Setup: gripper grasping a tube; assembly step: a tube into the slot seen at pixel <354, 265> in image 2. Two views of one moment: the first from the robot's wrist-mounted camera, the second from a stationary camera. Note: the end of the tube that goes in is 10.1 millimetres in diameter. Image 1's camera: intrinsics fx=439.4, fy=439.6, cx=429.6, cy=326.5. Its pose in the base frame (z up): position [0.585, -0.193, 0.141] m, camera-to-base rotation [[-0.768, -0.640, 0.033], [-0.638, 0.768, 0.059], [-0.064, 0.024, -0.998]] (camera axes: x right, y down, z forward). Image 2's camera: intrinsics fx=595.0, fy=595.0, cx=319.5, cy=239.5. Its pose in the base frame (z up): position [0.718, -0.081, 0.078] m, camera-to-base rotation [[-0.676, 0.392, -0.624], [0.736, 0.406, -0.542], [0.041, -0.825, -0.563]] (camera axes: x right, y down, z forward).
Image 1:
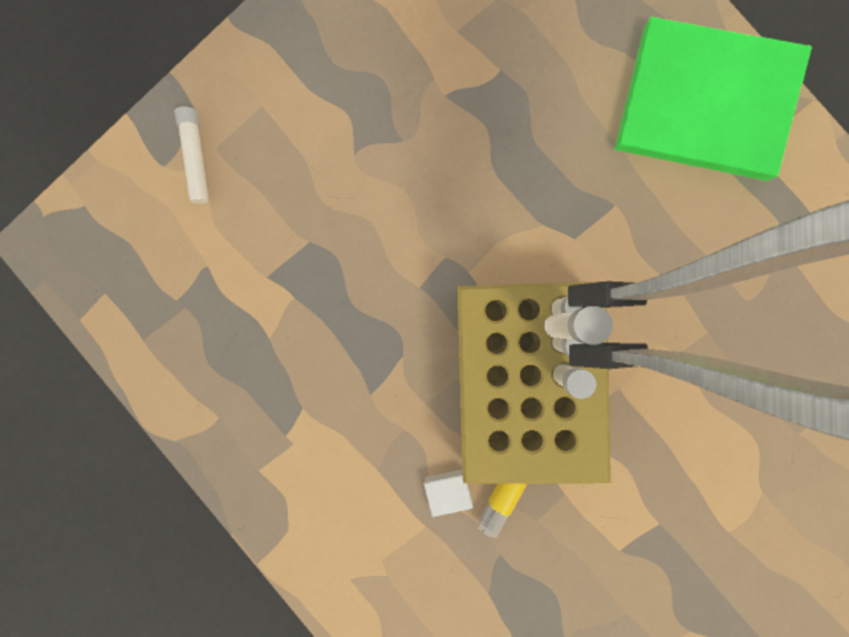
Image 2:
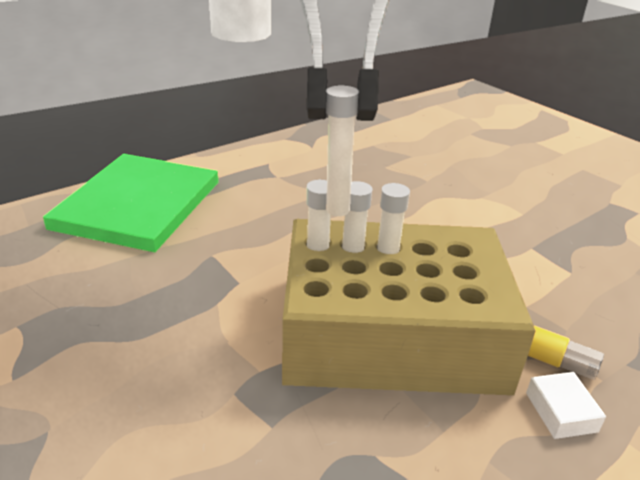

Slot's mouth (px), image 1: (530, 342)
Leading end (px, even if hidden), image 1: (555, 326)
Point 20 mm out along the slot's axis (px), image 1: (537, 345)
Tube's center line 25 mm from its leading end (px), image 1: (570, 325)
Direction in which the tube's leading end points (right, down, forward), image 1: [0.06, 0.00, 1.00]
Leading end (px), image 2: (337, 210)
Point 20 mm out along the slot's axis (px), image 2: (357, 226)
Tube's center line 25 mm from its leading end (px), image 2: (340, 157)
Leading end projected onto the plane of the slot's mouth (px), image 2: (335, 254)
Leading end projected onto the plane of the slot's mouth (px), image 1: (545, 324)
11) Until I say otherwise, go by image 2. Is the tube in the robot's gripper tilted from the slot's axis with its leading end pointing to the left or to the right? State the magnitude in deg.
1° right
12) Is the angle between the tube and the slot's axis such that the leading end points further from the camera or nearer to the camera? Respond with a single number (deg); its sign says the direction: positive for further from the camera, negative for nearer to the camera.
0
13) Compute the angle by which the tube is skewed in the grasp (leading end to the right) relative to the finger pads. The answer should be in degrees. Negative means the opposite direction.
0
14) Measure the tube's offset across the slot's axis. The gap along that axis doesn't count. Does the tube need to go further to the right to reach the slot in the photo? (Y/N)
Y
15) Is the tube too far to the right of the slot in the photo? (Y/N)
N
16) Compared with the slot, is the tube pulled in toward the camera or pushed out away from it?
Pushed out
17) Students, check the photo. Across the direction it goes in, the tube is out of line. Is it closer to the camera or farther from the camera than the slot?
Farther
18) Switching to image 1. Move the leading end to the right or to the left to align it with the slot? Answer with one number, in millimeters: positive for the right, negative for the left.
-7
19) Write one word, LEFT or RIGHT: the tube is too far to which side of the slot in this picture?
RIGHT
